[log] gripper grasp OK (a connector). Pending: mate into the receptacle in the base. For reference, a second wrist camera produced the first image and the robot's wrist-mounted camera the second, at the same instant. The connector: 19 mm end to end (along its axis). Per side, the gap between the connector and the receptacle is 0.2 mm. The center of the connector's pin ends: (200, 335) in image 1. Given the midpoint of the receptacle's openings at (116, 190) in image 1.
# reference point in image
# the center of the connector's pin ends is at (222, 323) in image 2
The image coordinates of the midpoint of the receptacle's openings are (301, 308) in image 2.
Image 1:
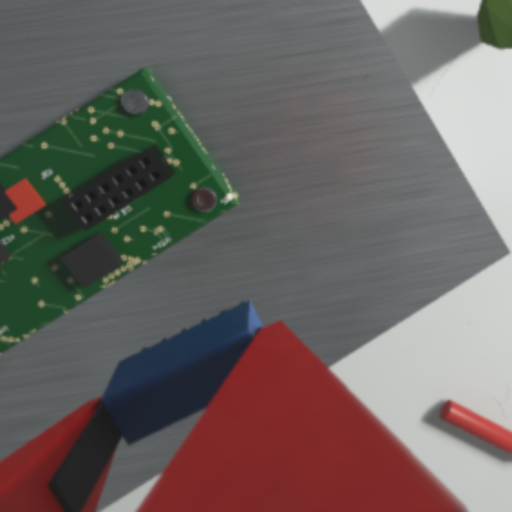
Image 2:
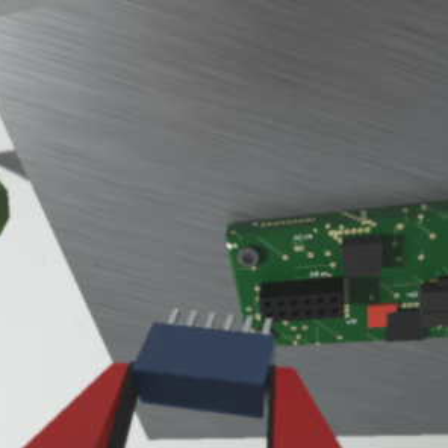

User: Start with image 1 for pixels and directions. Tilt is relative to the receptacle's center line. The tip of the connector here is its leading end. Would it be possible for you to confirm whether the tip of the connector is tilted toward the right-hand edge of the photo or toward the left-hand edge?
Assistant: It is tilted toward the left-hand edge.
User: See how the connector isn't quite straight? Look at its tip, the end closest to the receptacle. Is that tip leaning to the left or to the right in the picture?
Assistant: Left
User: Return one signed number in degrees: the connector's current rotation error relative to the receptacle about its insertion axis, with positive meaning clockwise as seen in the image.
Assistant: 9
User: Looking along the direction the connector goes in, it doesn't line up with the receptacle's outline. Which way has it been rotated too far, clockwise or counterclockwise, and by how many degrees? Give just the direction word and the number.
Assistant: clockwise 9
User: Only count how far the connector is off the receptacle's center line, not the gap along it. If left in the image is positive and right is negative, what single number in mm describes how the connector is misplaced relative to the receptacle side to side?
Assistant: -23 mm
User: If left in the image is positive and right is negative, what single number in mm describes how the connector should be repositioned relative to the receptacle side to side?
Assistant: +23 mm
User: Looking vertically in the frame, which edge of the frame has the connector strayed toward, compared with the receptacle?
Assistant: The bottom edge
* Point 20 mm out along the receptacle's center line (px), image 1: (87, 211)
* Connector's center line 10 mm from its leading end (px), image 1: (194, 360)
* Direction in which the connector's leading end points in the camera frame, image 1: [-0.19, -0.16, 0.97]
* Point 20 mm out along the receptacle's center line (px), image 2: (296, 358)
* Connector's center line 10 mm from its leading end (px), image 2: (210, 358)
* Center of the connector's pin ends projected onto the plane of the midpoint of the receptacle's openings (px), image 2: (247, 216)
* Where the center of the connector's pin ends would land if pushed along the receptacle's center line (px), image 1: (226, 262)
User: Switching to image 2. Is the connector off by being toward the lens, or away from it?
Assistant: Toward the lens, 23 mm.
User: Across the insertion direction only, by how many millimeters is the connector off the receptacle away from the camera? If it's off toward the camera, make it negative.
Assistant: -23 mm
